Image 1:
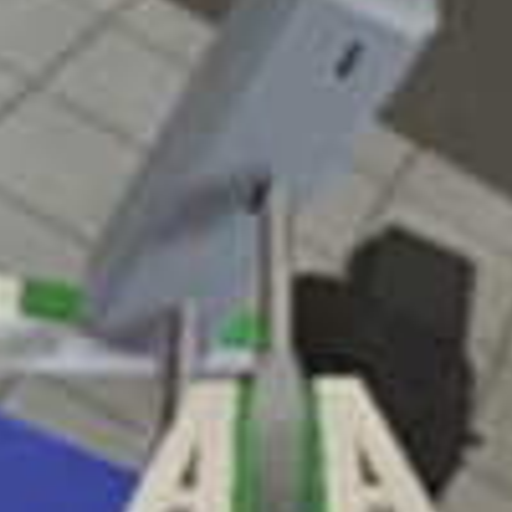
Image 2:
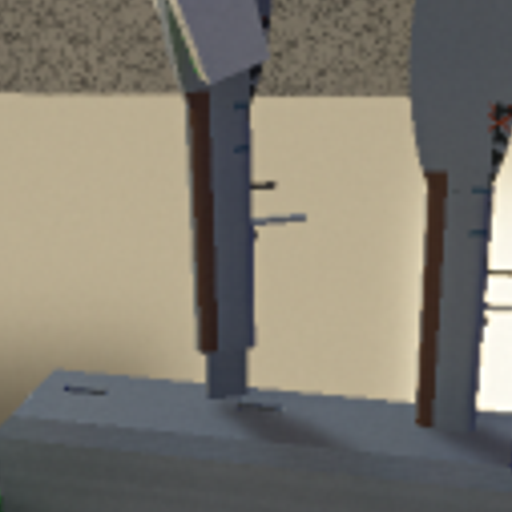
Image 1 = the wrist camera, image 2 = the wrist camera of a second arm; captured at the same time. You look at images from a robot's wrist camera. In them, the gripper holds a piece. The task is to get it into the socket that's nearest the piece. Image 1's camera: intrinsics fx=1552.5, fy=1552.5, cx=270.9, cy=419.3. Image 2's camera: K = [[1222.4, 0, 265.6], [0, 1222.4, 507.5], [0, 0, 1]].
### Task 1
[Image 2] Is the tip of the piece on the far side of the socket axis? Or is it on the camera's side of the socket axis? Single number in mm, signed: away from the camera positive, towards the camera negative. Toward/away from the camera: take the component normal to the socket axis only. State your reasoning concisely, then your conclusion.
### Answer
Image 2: tip at [227, 396], socket at [259, 407]
Image 1: tip at [276, 182], socket at [257, 200]
Let g be the gap along the axis, d the offset away from image 2's camera, and s the offset to the right in image 2
s ≈ -3.5 mm
In image 2 it looks 1.3 mm out along the axis: 0.9 g + 0.43 d + 0.01 s = 1.3
In image 1 it looks 2.1 mm across the axis (right is positive): 0.98 d - 0.2 s = 2.1
Solving: g = 0.8 mm, d = 1.4 mm
Answer: 1.4
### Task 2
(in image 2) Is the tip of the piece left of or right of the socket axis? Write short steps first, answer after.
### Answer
Tip at [227, 396], socket at [259, 407]
Gap along the axis ≈ 0.8 mm
Pushed straight in, it lands at [227, 402]
Its miss has a component of 31.8 px left
Scale that way ≈ 9.01 px/mm
Offset = 31.8 / 9.01 = 3.5 mm
Answer: left
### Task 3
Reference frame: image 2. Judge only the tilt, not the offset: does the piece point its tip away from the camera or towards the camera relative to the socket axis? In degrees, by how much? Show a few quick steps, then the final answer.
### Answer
If it were straight, the piece would be seen about 65° from end-on
It's seen about 65° from end-on
Its tail end leans 65 - 65 = 0°
Answer: 0 degrees
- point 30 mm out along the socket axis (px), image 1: [256, 382]
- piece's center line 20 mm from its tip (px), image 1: [277, 298]
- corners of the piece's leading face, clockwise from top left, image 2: [206, 397], [246, 392], [248, 395], [208, 400]
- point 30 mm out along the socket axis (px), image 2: [254, 130]
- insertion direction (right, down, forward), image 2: [0.01, 0.86, 0.50]
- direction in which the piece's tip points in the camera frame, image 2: [0.01, 0.86, 0.50]
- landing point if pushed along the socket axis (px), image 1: [275, 178]
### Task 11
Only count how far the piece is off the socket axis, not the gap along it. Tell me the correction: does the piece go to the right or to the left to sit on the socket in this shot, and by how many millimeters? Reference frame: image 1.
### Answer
To the left, 2.1 millimeters
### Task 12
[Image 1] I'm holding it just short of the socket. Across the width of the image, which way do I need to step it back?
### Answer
To the left.
